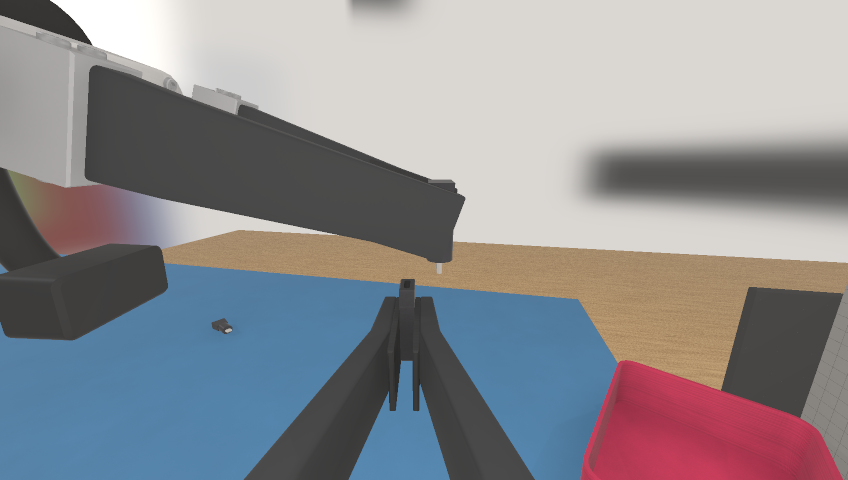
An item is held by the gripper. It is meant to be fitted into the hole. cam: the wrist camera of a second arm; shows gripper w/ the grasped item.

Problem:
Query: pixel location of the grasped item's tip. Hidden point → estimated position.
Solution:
(439, 270)
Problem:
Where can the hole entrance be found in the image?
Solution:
(407, 284)
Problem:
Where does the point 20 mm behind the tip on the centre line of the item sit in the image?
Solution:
(440, 219)
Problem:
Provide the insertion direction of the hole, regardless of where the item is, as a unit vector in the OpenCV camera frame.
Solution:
[0.00, 0.96, 0.29]
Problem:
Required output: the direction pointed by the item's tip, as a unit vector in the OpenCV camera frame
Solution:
[0.00, 0.96, 0.27]
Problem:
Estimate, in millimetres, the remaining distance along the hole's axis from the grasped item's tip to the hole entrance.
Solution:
3.8 mm
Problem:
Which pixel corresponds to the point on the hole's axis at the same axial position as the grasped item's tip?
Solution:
(407, 274)
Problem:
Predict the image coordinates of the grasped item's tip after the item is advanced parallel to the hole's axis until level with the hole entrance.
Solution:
(438, 279)
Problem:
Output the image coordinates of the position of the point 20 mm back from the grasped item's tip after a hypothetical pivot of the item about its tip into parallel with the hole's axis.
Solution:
(439, 219)
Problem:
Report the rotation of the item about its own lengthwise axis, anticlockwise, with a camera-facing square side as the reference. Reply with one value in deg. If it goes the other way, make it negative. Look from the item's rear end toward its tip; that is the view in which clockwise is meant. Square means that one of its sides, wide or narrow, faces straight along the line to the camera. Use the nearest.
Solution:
3.2
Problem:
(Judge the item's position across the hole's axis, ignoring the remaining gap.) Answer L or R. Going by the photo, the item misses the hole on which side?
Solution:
R
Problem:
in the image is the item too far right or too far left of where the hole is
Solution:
too far right
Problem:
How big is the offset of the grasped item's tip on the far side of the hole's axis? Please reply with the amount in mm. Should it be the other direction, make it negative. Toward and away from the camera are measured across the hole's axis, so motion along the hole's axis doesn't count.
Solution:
4.0
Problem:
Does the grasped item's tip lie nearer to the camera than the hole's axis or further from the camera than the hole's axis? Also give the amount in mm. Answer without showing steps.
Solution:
4.0 mm further
